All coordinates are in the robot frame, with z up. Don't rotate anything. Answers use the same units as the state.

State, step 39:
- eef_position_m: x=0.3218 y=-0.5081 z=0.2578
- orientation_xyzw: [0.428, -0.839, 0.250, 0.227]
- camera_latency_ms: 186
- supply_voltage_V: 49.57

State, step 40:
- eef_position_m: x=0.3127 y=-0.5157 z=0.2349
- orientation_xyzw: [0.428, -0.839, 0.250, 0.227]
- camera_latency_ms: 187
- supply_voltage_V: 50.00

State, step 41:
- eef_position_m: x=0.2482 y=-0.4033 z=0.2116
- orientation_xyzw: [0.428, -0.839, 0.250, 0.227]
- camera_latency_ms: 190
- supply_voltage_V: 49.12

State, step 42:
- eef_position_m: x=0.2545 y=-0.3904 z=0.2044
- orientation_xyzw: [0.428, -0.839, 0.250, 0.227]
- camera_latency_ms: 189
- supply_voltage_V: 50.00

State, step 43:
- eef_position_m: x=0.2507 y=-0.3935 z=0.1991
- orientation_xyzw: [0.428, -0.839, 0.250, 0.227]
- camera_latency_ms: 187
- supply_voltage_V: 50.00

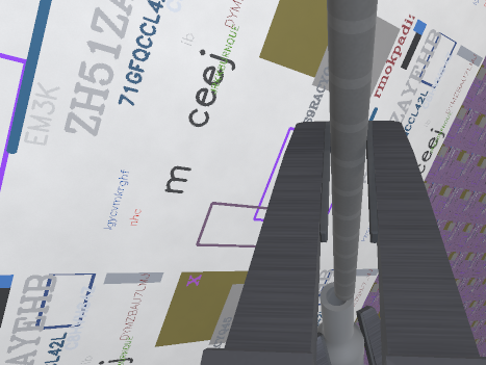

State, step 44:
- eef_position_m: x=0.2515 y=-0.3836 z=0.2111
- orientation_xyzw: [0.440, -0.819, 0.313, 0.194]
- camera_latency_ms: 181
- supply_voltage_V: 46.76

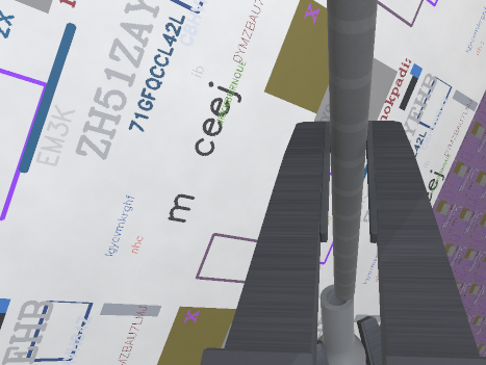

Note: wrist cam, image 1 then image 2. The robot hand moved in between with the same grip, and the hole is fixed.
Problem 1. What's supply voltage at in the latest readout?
46.76 V
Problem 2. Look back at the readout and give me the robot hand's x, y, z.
x=0.2515 y=-0.3836 z=0.2111
